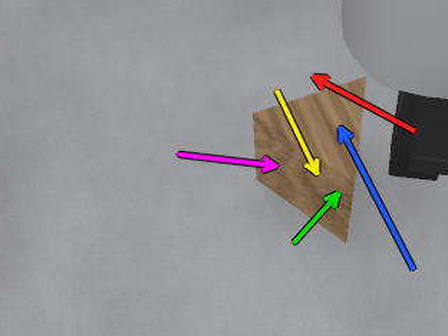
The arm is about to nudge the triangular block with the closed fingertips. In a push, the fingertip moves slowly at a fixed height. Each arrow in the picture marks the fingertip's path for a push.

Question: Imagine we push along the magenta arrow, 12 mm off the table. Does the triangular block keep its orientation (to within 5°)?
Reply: Yes
